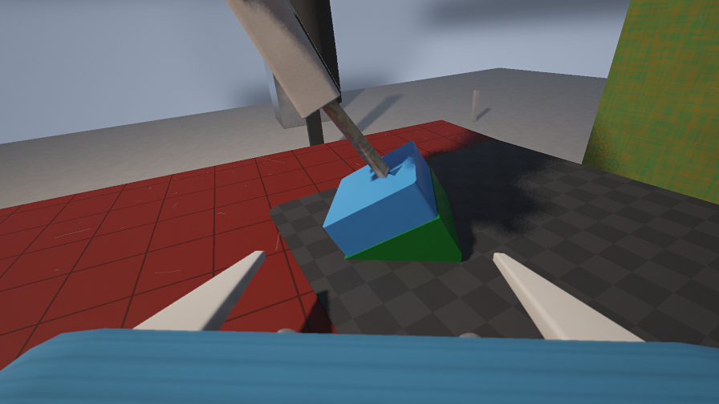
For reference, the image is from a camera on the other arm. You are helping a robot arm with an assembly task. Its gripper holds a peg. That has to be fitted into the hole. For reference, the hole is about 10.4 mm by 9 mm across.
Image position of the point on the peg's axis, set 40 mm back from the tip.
(339, 118)
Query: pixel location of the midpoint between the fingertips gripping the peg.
(322, 105)
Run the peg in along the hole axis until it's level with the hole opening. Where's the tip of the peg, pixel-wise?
(385, 175)
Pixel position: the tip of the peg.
(384, 174)
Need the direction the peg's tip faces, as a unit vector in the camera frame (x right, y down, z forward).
[0.62, 0.71, 0.33]
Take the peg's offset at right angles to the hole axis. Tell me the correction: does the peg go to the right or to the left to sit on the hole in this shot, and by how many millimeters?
To the right, 6 millimeters
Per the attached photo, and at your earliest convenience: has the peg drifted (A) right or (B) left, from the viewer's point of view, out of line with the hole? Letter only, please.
B
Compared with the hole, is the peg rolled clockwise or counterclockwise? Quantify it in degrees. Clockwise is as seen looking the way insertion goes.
Unclear from this view: probably between 1 deg counterclockwise and 33 deg counterclockwise. I'd look again from closer, or from another side.
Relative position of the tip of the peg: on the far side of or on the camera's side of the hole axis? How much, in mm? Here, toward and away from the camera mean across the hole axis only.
far side, 3 mm
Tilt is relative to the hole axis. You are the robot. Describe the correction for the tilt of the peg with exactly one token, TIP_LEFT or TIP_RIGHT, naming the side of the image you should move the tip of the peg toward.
TIP_LEFT
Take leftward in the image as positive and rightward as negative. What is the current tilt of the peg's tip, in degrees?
-5°
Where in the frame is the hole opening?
(394, 171)
